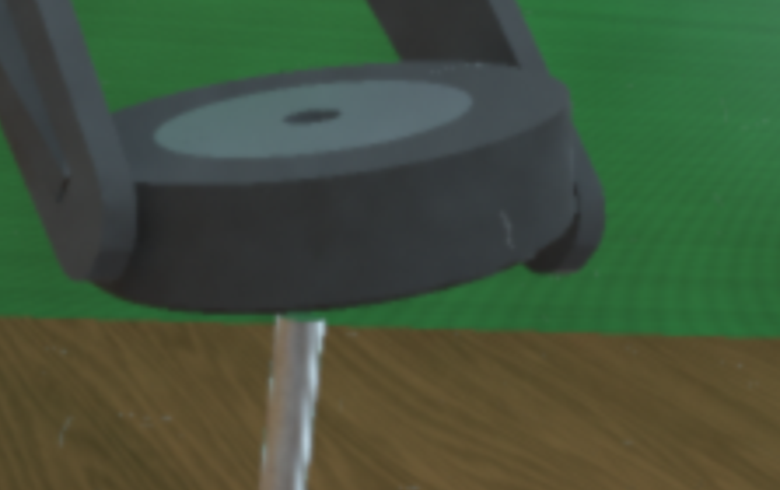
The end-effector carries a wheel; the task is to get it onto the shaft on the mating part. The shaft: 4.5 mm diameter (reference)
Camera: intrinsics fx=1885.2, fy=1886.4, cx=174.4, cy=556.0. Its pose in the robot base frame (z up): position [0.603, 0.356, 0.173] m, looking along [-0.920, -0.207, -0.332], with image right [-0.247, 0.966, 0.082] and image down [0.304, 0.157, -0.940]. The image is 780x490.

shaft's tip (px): [300, 316]
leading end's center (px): [323, 238]
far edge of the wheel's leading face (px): [324, 178]
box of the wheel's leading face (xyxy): [80, 173, 574, 318]
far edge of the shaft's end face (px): [301, 311]
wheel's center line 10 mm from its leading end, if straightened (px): [335, 126]
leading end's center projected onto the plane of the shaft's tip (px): [313, 324]
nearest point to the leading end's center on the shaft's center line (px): [309, 231]
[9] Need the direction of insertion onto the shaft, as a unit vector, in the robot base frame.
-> [0.00, 0.00, -1.00]
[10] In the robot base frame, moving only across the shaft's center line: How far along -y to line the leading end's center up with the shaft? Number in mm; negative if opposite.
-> 1.8
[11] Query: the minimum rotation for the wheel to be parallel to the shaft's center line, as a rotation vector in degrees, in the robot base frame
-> [-10, -8, 0]
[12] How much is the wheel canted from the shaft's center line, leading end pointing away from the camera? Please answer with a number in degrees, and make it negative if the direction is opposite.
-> 6
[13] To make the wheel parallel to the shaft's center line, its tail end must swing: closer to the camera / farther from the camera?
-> farther
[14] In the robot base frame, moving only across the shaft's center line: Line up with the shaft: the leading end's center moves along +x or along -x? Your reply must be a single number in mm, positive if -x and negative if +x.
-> 2.7
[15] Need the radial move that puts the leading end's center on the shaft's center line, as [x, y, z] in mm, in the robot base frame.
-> [-2.7, -1.8, 0.0]
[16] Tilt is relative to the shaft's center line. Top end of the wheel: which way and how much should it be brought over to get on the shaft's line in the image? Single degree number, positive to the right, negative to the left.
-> 11°
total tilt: 13°
